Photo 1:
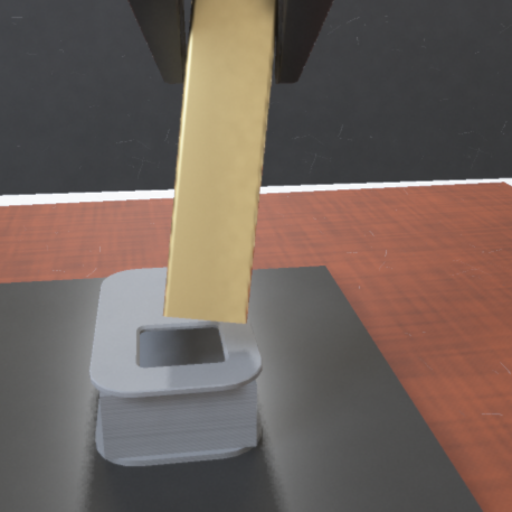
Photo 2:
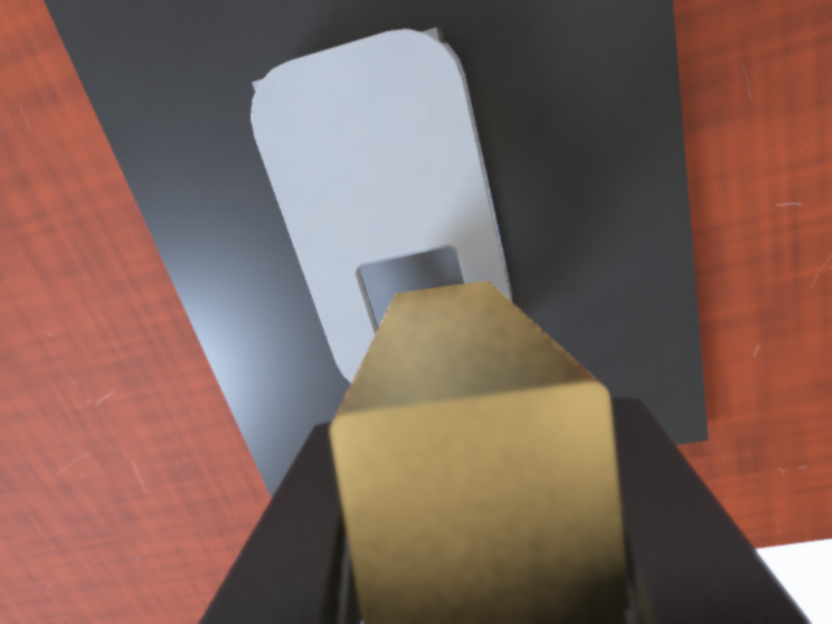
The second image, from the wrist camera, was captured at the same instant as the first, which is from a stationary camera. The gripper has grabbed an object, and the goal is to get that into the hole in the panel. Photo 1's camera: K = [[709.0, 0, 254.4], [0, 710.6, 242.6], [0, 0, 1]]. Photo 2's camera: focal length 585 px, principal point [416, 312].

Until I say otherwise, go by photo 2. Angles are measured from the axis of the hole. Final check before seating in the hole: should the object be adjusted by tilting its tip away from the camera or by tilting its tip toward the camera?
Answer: It should be adjusted by tilting its tip 17° toward the camera.

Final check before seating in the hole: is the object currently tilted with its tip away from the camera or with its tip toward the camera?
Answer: It is tilted with its tip 17° away from the camera.

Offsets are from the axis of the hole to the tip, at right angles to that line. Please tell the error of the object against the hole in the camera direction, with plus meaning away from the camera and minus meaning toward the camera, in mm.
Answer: +2 mm

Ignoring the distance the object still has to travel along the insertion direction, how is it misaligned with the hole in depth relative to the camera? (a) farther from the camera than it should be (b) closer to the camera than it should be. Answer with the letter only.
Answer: a

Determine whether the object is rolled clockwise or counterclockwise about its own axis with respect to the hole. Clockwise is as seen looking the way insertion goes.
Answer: Clockwise

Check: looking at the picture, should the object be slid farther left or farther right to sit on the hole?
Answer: Farther left

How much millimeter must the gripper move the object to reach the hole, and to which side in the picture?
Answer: 9 mm to the left

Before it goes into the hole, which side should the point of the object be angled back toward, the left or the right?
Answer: It should be angled back toward the right.
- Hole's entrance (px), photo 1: [181, 342]
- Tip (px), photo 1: [205, 312]
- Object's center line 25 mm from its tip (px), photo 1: [213, 232]
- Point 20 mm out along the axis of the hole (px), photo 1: [178, 286]
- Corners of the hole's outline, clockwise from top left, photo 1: [139, 326], [218, 321], [226, 360], [139, 366]
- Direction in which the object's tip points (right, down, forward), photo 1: [-0.10, 0.99, 0.08]
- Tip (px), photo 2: [448, 335]
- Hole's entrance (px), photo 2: [417, 302]
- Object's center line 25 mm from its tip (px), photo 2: [452, 358]
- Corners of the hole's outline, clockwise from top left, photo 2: [357, 268], [454, 246], [476, 336], [384, 354]
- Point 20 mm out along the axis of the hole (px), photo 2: [410, 336]
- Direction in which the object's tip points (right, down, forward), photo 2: [0.02, -0.15, 0.99]
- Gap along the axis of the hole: 13 mm
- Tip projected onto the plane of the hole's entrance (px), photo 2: [450, 314]
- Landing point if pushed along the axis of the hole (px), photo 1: [206, 349]
